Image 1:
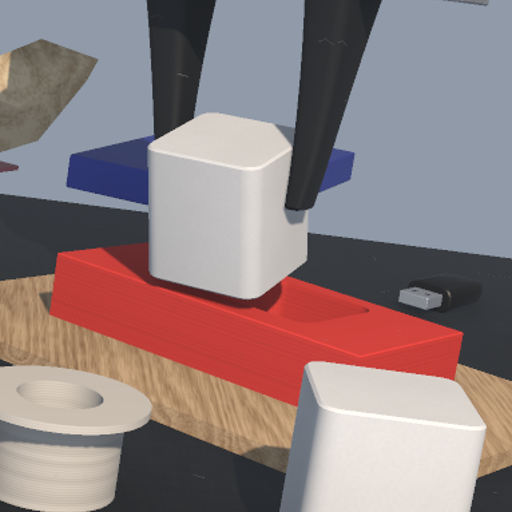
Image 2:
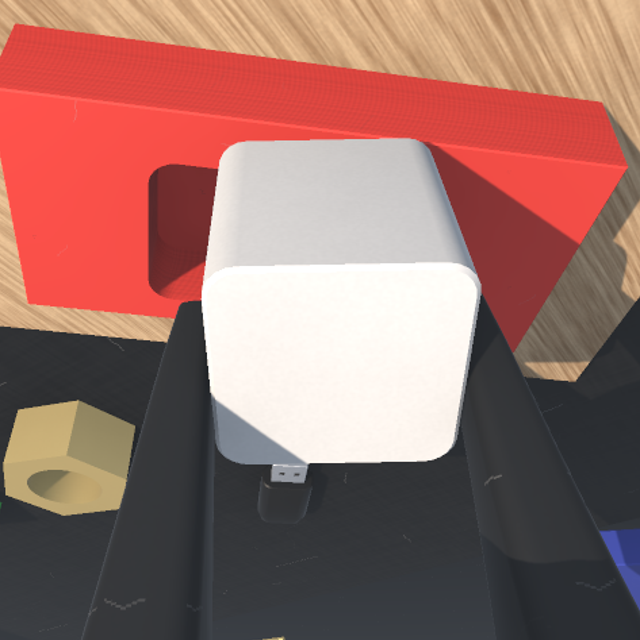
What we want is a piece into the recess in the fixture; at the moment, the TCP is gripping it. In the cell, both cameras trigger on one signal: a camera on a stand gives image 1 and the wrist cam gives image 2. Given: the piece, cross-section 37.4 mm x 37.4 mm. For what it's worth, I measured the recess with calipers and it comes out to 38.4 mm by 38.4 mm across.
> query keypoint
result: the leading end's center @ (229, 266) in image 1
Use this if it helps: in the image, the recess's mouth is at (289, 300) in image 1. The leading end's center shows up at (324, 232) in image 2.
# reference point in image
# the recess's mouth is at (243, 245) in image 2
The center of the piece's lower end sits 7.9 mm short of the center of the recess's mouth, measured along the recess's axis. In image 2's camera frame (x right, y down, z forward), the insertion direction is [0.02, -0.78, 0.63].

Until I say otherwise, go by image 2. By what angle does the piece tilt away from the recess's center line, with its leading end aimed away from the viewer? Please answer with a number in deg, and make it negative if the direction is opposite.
14
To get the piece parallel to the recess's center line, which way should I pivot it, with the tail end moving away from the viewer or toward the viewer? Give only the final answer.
away
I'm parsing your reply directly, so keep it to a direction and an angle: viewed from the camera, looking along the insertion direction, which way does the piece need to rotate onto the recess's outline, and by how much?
clockwise 9°
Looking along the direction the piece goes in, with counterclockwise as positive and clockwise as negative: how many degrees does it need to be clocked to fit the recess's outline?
-9°
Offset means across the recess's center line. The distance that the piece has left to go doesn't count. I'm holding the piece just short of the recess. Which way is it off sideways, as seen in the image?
Right.
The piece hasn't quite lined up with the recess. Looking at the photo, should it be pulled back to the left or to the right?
It should be pulled back to the left.
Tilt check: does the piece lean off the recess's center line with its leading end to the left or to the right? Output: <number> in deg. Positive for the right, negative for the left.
-1
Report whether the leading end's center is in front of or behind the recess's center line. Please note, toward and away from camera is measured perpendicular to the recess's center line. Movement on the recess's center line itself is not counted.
in front
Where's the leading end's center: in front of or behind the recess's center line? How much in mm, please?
12 mm in front
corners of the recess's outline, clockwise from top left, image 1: (201, 289), (275, 278), (376, 310), (304, 324)
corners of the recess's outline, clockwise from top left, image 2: (148, 160), (355, 185), (319, 314), (148, 296)
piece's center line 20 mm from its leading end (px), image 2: (330, 294)
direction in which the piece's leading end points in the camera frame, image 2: [-0.01, -0.60, 0.80]
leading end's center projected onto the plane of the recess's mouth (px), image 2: (324, 204)
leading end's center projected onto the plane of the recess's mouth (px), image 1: (224, 292)
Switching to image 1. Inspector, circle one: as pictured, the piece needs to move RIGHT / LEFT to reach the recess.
Right
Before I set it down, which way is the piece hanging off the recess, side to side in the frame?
Left
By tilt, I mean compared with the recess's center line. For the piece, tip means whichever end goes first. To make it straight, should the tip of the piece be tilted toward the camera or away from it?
The tip should be tilted 12° toward the camera.
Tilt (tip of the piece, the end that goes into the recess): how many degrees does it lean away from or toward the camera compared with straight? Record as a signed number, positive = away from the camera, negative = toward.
12°
